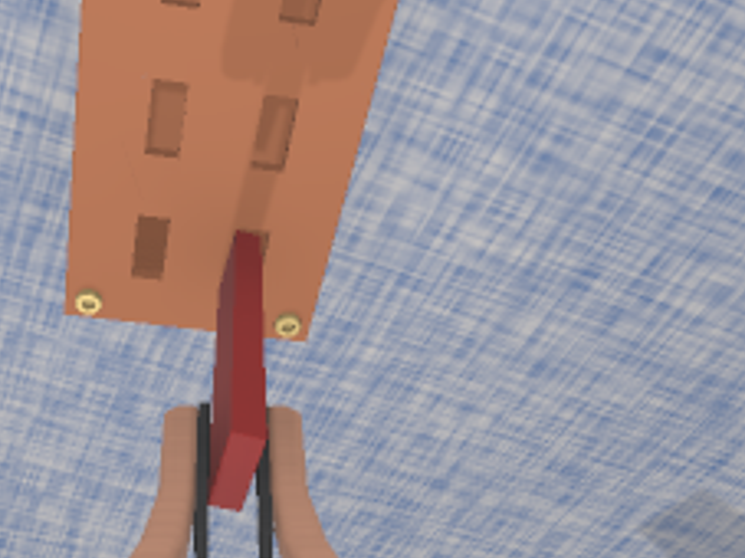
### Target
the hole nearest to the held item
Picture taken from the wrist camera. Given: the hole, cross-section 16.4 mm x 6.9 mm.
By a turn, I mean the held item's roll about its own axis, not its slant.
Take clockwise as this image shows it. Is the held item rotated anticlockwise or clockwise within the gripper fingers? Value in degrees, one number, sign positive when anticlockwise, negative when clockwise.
-14
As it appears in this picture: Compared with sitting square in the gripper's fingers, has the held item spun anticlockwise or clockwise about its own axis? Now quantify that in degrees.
Clockwise, 14 degrees
